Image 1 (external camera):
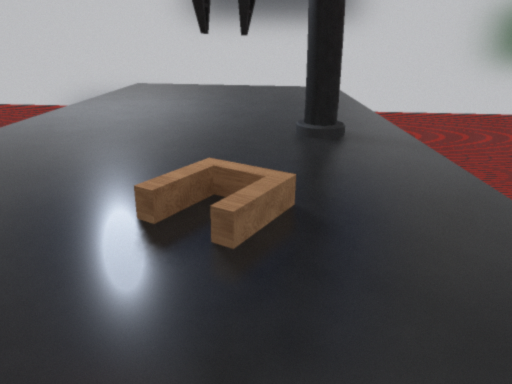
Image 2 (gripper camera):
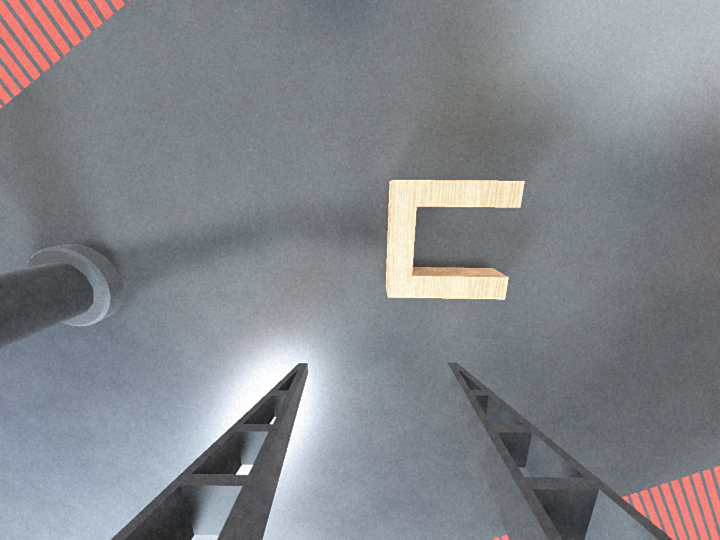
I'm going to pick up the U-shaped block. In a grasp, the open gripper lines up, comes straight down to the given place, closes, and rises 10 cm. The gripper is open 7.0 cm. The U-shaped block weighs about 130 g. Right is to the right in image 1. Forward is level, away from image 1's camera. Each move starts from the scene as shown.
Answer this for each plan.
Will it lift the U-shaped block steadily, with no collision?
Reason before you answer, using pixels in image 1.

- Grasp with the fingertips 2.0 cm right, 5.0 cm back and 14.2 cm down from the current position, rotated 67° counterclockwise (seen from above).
Open fingertips: [224, 171] and [263, 188]
Their height above the table: 2.2 cm
Way in: a finger hits the U-shaped block at [226, 161].
Answer: No.

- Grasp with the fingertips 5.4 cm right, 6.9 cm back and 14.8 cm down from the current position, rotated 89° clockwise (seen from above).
Open fingertips: [245, 185] and [308, 197]
Their height above the table: 1.6 cm
Way in: a finger hits the U-shaped block at [247, 169].
Answer: No.
